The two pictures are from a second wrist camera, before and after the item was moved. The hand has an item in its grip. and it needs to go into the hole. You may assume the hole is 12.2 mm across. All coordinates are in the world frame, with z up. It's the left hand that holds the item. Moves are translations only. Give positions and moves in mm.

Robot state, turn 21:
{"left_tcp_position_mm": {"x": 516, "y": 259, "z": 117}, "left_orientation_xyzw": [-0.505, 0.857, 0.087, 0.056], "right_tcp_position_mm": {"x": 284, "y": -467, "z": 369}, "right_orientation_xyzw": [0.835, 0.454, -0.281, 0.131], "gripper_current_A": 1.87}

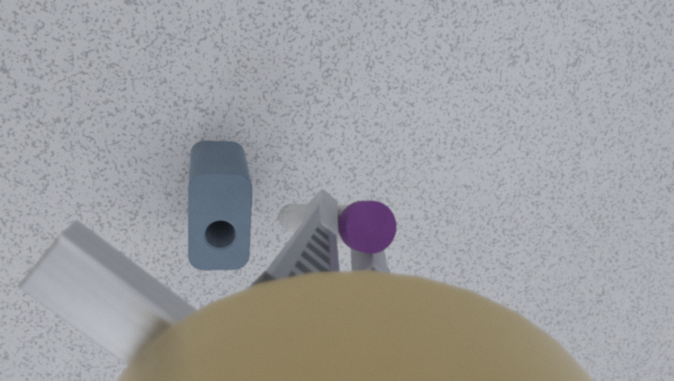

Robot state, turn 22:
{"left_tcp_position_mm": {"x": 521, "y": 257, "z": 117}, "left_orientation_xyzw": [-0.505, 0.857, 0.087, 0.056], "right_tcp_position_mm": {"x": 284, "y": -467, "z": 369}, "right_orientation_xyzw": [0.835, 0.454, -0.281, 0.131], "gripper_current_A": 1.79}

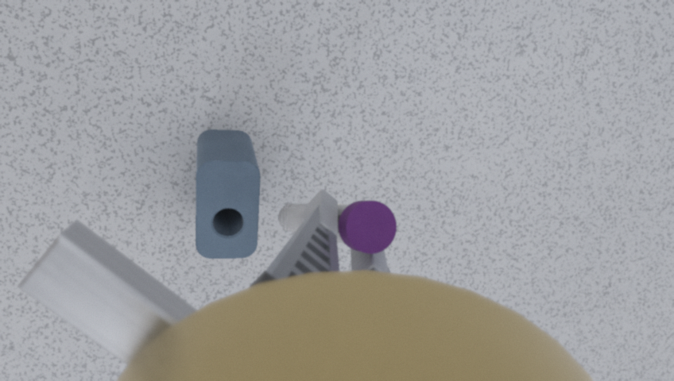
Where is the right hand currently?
{"x": 284, "y": -467, "z": 369}
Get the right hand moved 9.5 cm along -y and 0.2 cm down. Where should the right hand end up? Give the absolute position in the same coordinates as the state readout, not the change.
{"x": 284, "y": -562, "z": 367}
